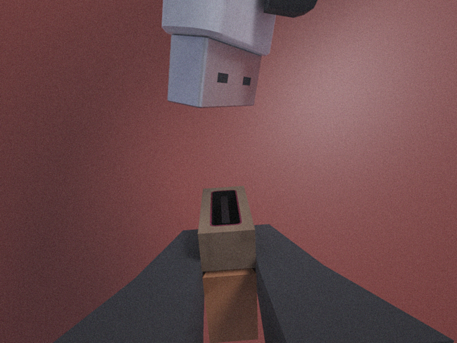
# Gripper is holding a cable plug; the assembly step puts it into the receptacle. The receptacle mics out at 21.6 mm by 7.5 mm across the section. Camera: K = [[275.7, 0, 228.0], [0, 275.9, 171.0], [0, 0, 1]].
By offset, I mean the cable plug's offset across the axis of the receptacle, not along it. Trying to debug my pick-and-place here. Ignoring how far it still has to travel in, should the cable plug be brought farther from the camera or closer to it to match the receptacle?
Farther
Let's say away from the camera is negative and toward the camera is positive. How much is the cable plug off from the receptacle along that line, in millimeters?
+18.5 mm
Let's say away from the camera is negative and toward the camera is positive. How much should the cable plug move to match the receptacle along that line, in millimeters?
-18.5 mm
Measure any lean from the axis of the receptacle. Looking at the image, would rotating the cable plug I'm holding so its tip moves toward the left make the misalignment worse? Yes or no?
Yes
